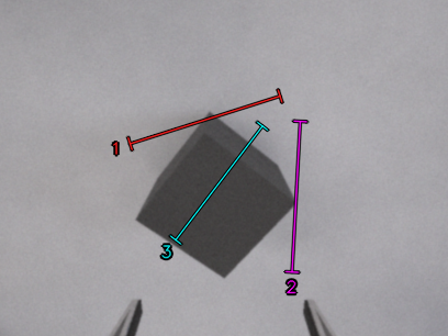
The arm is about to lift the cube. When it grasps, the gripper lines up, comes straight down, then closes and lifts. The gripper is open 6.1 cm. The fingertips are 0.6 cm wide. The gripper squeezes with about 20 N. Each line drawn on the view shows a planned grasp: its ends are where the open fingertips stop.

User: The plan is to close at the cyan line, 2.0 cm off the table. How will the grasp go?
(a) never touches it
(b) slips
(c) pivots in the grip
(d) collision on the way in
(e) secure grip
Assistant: e
